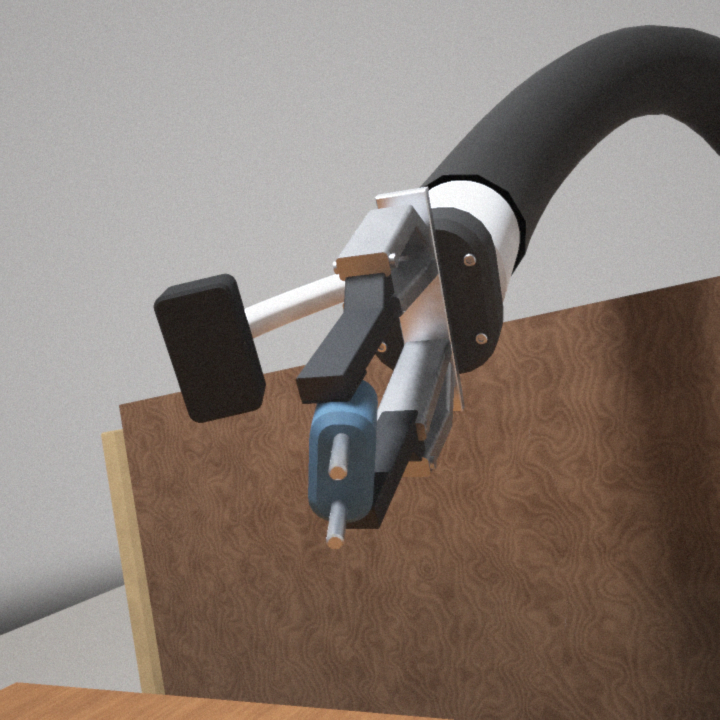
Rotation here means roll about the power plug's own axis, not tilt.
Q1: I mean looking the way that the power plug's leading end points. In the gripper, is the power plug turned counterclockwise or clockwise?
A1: Counterclockwise

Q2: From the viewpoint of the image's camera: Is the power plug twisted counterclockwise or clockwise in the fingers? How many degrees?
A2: 14° clockwise

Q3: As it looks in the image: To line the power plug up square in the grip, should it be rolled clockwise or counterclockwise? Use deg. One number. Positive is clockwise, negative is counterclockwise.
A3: -14
